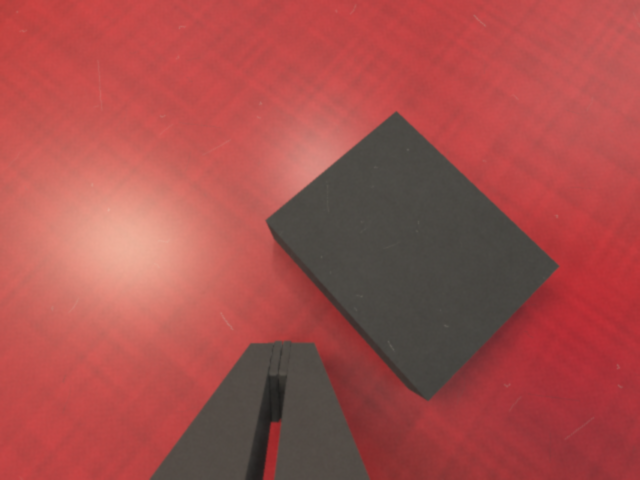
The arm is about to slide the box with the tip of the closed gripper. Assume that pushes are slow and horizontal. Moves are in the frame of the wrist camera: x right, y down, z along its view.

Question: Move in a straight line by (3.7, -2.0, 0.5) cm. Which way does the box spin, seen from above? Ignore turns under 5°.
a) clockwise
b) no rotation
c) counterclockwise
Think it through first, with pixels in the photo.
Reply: The push goes from (283, 362) to (404, 294).
In the photo, it goes mostly right.
The center of mass is at (402, 251).
The push's line passes below the center of mass.
Pushing right, below the center of mass, turns it counterclockwise.
Answer: c

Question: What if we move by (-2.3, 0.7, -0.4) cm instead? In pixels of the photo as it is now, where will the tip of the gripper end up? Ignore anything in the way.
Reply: (201, 392)

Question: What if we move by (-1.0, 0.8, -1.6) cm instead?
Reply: (238, 412)

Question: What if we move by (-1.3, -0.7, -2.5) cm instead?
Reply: (216, 367)

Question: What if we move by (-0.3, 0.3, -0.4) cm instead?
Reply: (272, 377)
